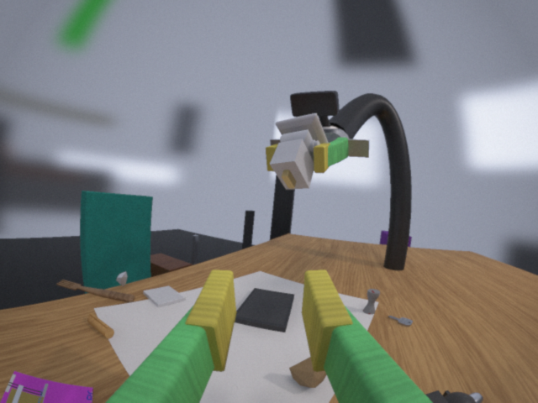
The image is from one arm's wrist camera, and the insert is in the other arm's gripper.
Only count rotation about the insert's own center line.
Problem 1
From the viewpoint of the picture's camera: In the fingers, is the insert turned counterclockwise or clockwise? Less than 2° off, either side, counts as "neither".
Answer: counterclockwise
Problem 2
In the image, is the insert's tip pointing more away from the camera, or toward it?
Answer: toward
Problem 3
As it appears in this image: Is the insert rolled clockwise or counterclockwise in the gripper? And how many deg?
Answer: 10° counterclockwise
